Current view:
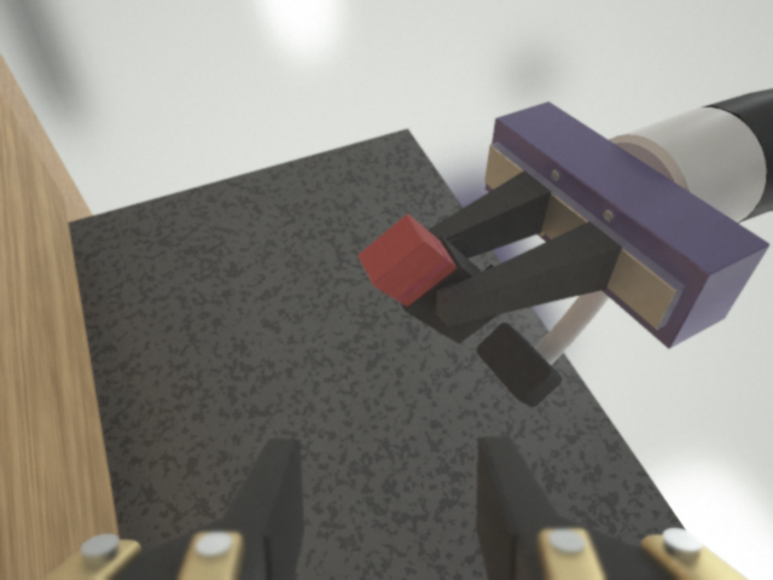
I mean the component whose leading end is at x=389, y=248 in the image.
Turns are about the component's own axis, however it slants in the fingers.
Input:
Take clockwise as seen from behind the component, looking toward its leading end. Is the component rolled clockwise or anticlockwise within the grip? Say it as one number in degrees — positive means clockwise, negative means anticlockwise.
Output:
-8.7
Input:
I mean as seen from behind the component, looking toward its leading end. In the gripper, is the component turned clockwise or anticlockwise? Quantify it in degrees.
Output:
anticlockwise, 8.7 deg
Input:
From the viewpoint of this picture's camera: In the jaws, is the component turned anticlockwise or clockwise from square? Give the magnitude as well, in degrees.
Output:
clockwise, 8.7 deg
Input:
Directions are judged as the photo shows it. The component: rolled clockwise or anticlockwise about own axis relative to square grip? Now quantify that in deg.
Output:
clockwise, 8.7 deg
